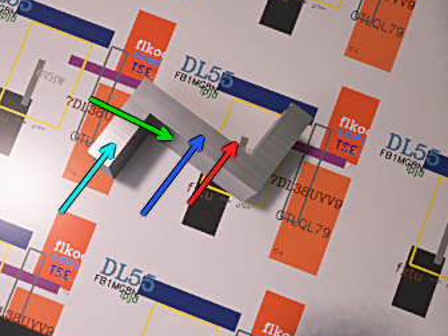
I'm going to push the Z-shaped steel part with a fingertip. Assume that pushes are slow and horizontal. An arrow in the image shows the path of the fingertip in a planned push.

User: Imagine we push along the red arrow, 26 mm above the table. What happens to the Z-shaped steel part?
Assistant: It slides, and turns counterclockwise by about 25° (seen from above).
